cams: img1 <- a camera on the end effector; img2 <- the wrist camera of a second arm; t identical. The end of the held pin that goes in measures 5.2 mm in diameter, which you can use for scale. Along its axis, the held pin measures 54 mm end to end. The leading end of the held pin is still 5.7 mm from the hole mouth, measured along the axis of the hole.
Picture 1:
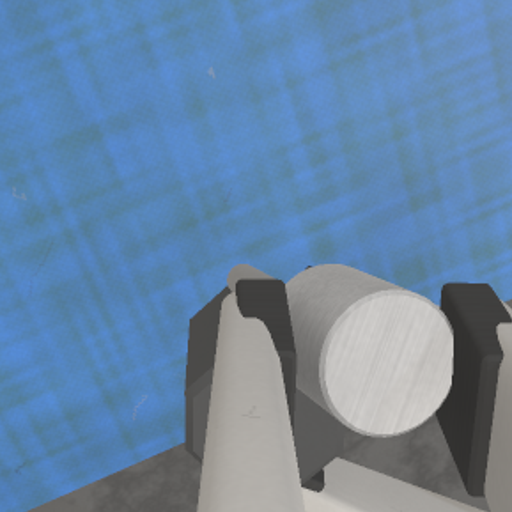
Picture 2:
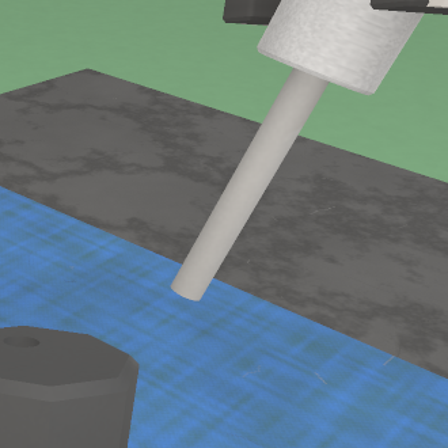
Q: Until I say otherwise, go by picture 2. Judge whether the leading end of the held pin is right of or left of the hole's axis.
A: right
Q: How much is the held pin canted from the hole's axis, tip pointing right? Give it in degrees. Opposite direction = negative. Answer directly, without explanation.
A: -19
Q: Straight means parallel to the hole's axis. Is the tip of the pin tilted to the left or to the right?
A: The tip is tilted to the left.
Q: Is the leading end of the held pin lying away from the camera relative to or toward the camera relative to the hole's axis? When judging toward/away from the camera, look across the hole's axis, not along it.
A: away
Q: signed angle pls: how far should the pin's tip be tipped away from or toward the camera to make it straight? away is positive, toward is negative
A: -7°
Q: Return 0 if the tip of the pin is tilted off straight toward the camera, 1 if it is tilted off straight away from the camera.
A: 1
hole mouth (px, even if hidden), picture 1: (235, 422)
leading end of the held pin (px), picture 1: (242, 279)
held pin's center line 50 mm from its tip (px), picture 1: (375, 356)
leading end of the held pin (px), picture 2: (185, 292)
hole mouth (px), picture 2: (21, 341)
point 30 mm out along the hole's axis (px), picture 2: (38, 136)
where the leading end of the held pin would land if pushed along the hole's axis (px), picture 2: (179, 325)
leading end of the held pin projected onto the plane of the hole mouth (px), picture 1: (241, 266)
